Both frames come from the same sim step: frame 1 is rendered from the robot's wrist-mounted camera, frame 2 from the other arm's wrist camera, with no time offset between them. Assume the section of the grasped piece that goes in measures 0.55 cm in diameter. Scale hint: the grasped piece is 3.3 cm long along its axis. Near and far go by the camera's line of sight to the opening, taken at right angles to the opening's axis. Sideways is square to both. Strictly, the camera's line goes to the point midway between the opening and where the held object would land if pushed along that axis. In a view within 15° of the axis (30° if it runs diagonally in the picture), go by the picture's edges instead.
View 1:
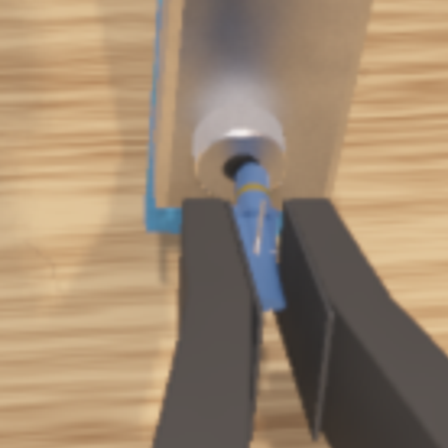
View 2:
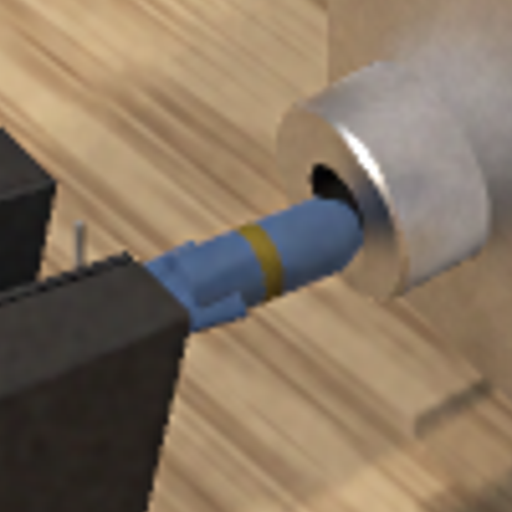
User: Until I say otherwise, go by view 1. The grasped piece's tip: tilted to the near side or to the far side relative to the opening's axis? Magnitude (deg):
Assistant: 4.8 degrees to the far side
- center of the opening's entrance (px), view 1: (241, 168)
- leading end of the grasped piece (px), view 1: (252, 171)
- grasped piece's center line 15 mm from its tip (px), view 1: (254, 227)
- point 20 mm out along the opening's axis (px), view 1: (251, 251)
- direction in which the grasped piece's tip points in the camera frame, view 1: [0.12, -0.60, 0.79]
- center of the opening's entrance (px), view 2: (337, 204)
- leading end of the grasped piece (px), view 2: (349, 226)
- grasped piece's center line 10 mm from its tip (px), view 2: (226, 275)
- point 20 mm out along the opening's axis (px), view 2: (99, 330)
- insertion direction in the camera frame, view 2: [0.83, -0.37, 0.41]
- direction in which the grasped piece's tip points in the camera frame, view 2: [0.87, -0.28, 0.40]
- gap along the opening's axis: 0 mm
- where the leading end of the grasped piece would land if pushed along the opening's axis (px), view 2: (352, 224)
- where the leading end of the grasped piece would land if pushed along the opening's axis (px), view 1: (252, 170)
